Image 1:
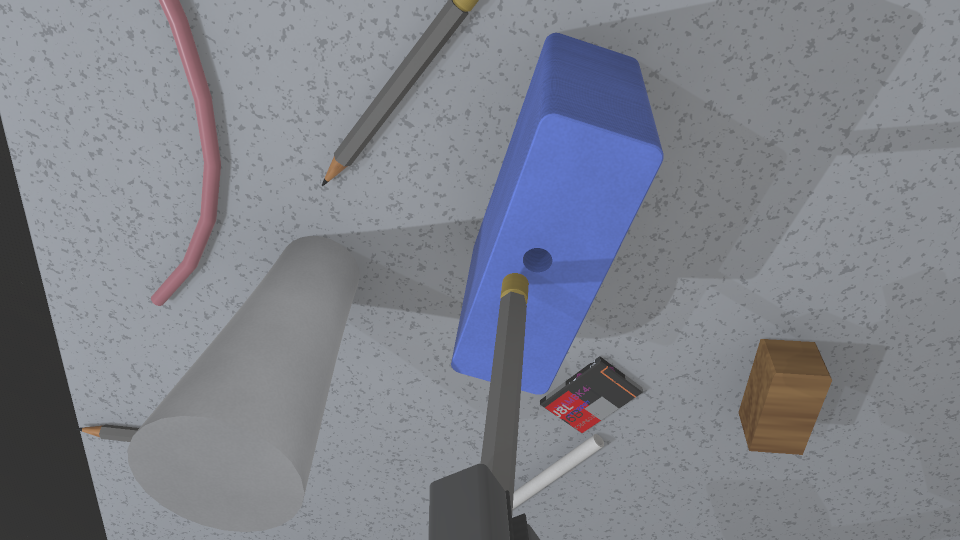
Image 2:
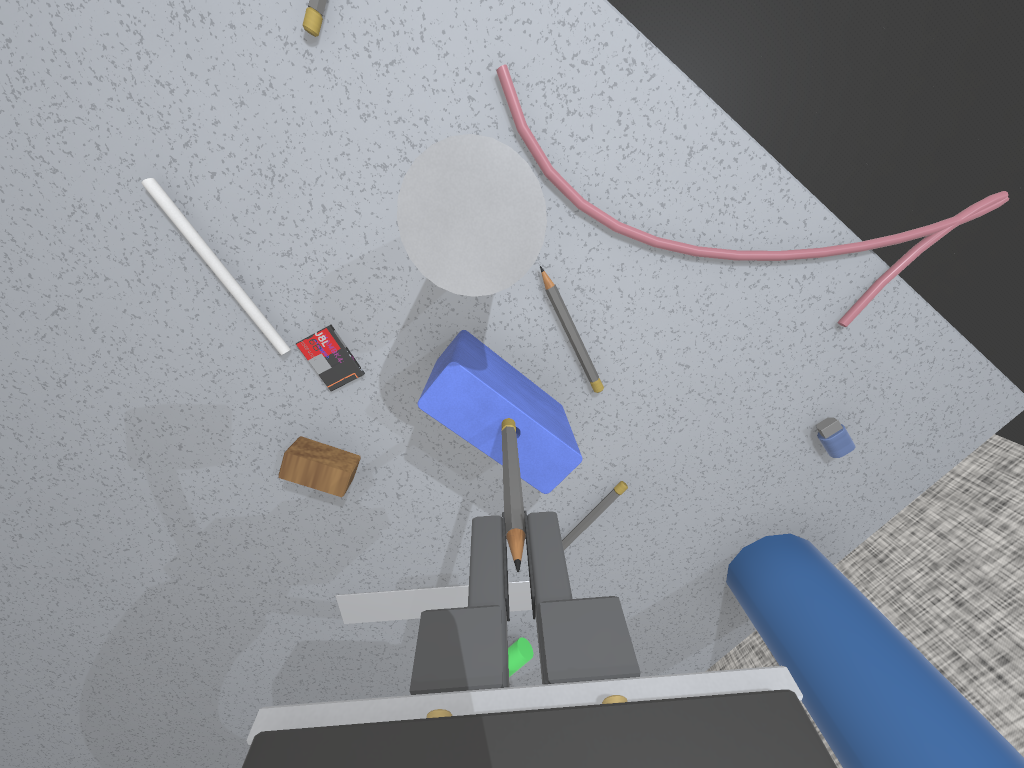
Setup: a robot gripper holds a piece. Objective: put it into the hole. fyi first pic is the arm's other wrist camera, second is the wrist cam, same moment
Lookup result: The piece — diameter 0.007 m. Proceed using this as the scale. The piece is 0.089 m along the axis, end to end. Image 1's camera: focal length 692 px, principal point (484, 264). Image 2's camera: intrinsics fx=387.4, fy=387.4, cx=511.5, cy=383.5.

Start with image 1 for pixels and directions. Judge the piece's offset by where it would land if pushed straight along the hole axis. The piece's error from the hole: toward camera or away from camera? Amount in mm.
Away from camera, 5.2 mm.
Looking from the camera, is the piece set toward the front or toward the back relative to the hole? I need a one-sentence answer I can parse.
It is set toward the back.
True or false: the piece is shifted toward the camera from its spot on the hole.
False
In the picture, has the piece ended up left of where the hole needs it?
Yes
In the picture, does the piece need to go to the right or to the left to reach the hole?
It needs to go to the right.
